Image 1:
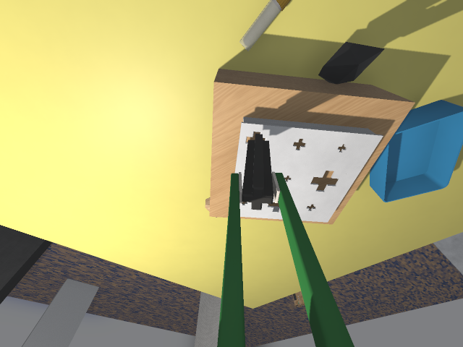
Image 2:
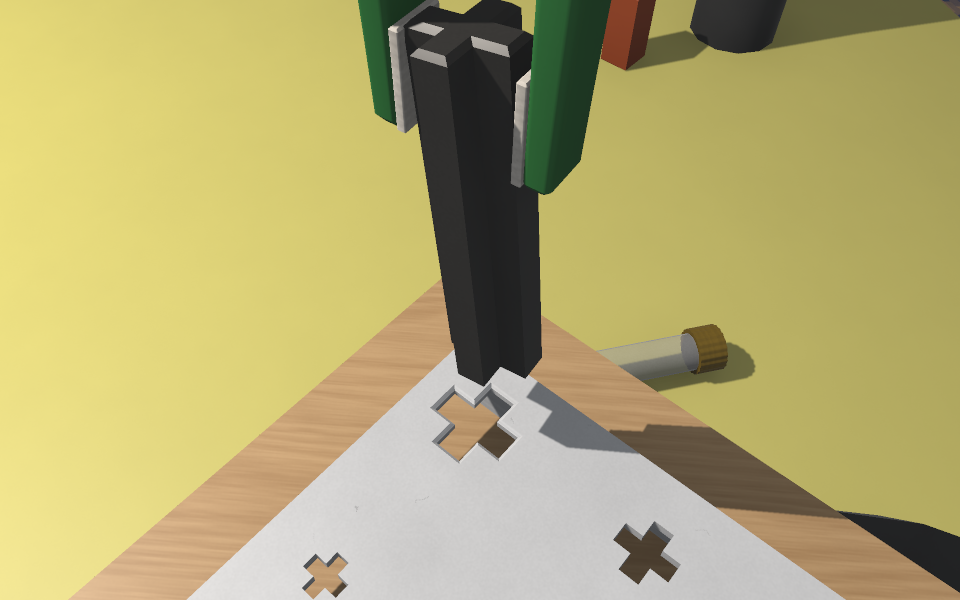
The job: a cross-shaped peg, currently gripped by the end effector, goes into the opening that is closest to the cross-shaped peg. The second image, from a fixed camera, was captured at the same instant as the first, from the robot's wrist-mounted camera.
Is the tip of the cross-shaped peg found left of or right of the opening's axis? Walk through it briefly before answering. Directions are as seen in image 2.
Tip at (496, 352), opening at (476, 421)
Gap along the axis ≈ 22.8 mm
Pushed straight in, it lands at (494, 397)
Its miss has a component of 17.4 px right
Scale that way ≈ 3.52 px/mm
Offset = 17.4 / 3.52 = 4.9 mm
Final answer: right
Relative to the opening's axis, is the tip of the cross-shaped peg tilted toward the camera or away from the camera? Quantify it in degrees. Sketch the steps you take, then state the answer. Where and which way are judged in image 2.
If it were straight, the cross-shaped peg would be seen about 34° from end-on
It's seen about 39° from end-on
Its back end leans 39 - 34 = 5° away from the camera, so its tip points toward the camera
Final answer: toward, 5°
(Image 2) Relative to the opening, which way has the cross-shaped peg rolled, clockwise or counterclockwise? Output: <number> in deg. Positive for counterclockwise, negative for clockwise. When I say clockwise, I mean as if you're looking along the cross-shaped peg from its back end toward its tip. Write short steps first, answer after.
Across its tip, its midline runs from (464, 337) to (529, 369)
Matched to the opening, that would run from (466, 334) to (527, 371)
So it's rolled about 6° counterclockwise
Final answer: 6
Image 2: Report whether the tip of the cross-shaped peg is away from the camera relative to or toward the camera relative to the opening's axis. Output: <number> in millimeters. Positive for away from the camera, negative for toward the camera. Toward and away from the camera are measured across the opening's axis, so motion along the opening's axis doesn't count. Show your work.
Image 2: tip at (496, 352), opening at (476, 421)
Image 1: tip at (258, 142), opening at (255, 140)
Let g be the gap along the axis, d the offset away from image 2's camera, and s the offset to the right in image 2
s ≈ 4.9 mm
In image 2 it looks 18.0 mm out along the axis: 0.49 g + 0.87 d - 0.02 s = 18.0
In image 1 it looks 2.9 mm out along the axis: 0.48 g - 0.83 d - 0.28 s = 2.9
Solving: g = 22.7 mm, d = 8.0 mm
Final answer: 8.0
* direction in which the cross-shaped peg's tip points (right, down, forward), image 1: [0.12, -0.59, 0.80]
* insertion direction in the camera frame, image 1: [0.01, -0.61, 0.79]
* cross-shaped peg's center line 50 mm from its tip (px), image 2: (483, 207)
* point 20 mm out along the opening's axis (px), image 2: (476, 383)
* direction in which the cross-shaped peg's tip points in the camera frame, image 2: [0.07, 0.68, 0.73]
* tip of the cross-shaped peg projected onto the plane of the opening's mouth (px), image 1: (256, 134)
